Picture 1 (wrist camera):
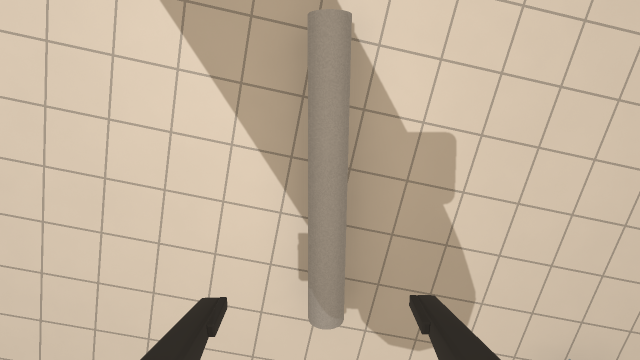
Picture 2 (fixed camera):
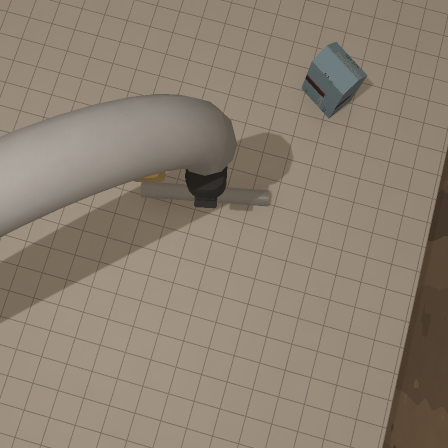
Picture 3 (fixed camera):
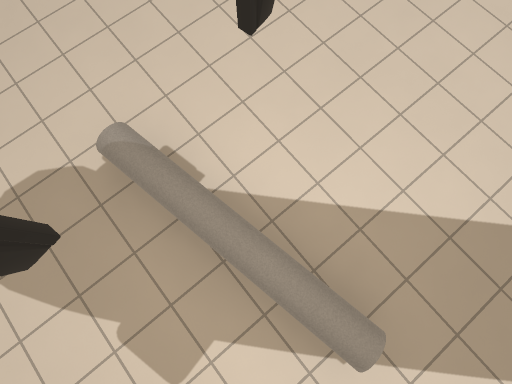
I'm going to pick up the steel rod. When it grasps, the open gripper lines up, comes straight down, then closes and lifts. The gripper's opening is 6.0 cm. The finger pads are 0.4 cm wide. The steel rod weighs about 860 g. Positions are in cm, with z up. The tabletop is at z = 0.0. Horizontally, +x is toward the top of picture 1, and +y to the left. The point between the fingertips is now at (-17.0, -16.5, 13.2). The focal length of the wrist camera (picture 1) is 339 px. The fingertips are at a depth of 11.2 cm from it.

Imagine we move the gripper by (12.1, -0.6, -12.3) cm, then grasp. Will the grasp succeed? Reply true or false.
false

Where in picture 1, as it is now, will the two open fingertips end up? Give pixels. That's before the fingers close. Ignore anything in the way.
(277, 2) and (377, 1)

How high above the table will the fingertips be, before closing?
0.8 cm
